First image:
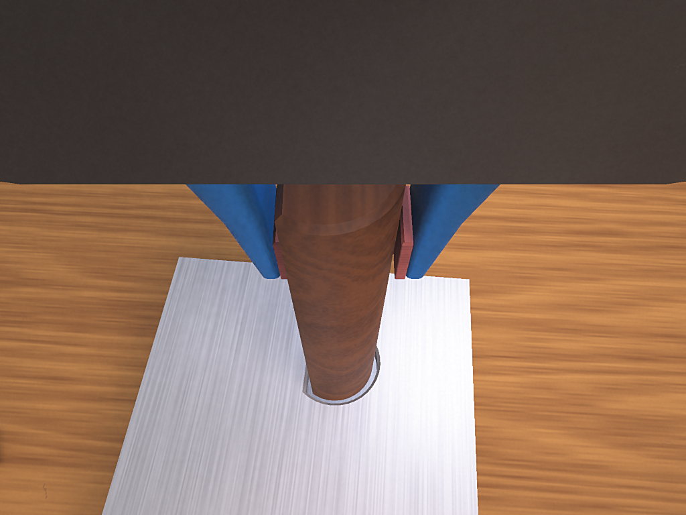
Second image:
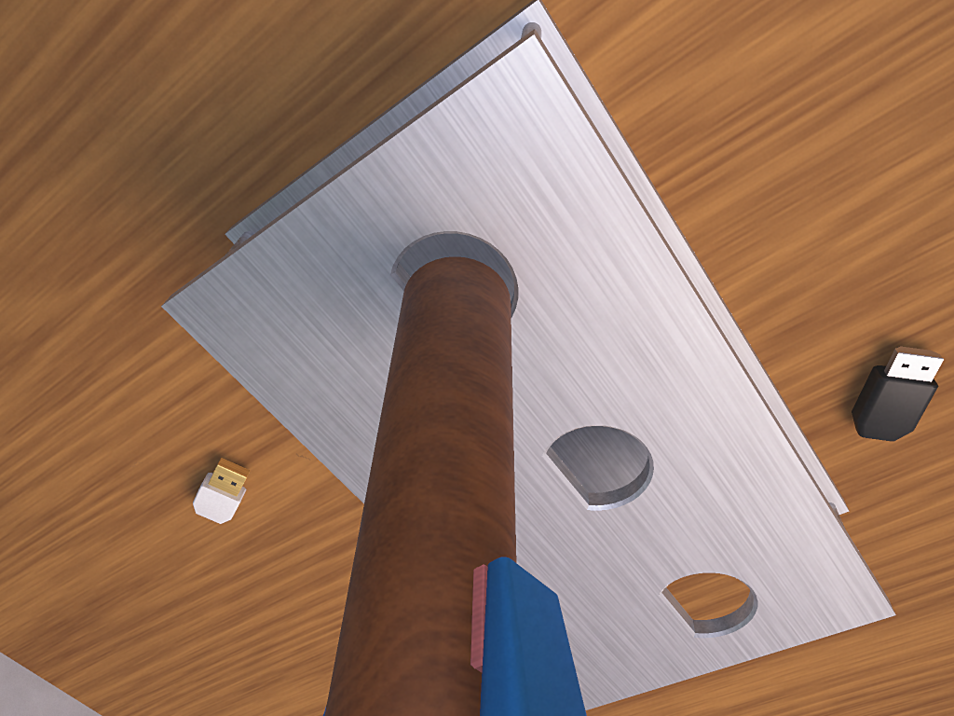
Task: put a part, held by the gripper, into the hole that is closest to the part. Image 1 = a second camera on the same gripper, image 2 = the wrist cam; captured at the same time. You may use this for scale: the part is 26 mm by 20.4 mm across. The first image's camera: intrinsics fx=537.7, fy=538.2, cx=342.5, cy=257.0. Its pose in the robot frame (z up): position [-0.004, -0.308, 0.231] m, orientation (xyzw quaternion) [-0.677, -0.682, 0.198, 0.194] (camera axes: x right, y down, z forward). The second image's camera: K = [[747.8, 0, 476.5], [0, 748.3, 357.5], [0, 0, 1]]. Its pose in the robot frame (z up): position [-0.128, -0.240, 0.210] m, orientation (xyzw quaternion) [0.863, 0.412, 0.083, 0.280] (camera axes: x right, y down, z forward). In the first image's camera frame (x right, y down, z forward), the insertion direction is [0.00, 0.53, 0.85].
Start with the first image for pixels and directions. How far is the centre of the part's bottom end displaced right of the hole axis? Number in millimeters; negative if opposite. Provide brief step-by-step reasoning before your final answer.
Tip at (335, 363), hole at (335, 361)
Gap along the axis ≈ 2.2 mm
Pushed straight in, it lands at (335, 365)
Its miss has a component of 0.6 px left
Scale that way ≈ 2.84 px/mm
Offset = 0.6 / 2.84 = 0.2 mm
Answer: -0.2
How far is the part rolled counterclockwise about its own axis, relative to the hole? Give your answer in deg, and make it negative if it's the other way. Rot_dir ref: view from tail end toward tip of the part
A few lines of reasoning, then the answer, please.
Across its tip, its midline runs from (309, 363) to (360, 363)
Matched to the hole, that would run from (309, 361) to (360, 365)
So it's rolled about 5° counterclockwise
Answer: 5
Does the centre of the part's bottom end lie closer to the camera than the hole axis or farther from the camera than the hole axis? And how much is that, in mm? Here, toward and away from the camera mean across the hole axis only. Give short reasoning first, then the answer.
The first image: tip at (335, 363), hole at (335, 361)
The second image: tip at (456, 301), hole at (453, 291)
Let g be the gap along the axis, d the offset away from the first image's camera, and s the offset to the right in the first image
s ≈ -0.2 mm
In the first image it looks -0.9 mm out along the axis: 0.36 g + 0.93 d = -0.9
In the second image it looks 2.1 mm out along the axis: 0.49 g - 0.48 d - 0.72 s = 2.1
Solving: g = 2.2 mm, d = -1.8 mm
Answer: 1.8 mm closer
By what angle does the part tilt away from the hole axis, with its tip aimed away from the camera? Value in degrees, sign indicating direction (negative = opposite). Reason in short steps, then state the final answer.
If it were straight, the part would be seen about 21° from end-on
It's seen about 16° from end-on
Its tail end leans 21 - 16 = 5° closer to the camera, so its tip points farther from the camera
Answer: 5
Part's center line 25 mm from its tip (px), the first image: (333, 341)
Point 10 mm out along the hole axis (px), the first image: (335, 350)
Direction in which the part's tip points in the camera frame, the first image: [0.00, 0.45, 0.89]
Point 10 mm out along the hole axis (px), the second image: (448, 312)
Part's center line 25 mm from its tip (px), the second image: (451, 365)
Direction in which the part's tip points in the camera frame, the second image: [0.02, -0.61, 0.79]
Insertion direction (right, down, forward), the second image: [0.09, -0.55, 0.83]
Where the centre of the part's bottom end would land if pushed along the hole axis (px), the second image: (457, 296)
